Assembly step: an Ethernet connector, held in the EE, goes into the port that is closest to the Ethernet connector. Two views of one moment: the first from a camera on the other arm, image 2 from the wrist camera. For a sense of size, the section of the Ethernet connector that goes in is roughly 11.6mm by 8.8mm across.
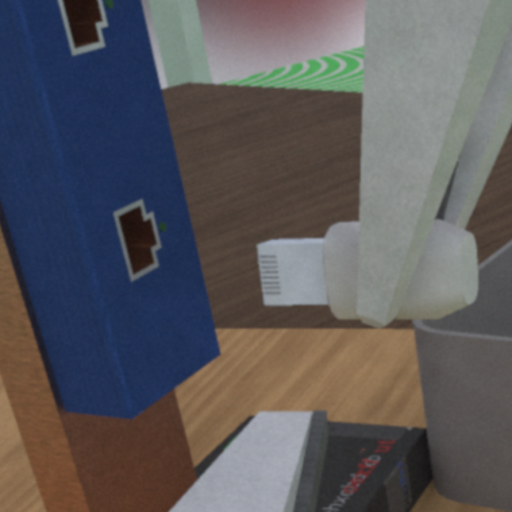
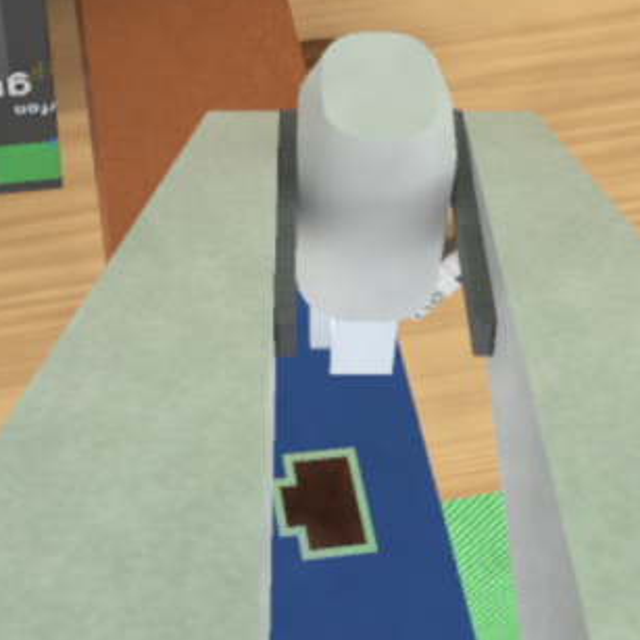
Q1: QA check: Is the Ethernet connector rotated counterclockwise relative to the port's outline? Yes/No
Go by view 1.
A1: No
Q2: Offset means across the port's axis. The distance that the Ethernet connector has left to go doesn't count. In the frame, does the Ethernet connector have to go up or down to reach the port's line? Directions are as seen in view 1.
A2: It has to go up in the frame.
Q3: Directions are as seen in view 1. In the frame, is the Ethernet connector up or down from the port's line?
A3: It's down from the line in the frame.
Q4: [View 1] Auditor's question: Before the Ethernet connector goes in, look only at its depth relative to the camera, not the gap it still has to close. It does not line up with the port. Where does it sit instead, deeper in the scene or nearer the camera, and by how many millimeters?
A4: Deeper in the scene, 1.7 mm
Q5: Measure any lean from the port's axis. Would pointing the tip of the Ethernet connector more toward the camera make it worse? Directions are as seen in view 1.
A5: Yes
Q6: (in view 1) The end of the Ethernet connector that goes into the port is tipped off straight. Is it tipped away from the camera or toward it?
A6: toward
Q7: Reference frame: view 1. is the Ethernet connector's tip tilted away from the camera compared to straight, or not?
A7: no
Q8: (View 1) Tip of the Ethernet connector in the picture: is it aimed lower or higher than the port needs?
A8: lower
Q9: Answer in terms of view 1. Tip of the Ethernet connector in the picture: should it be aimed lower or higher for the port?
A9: higher
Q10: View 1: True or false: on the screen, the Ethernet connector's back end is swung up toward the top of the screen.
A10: True
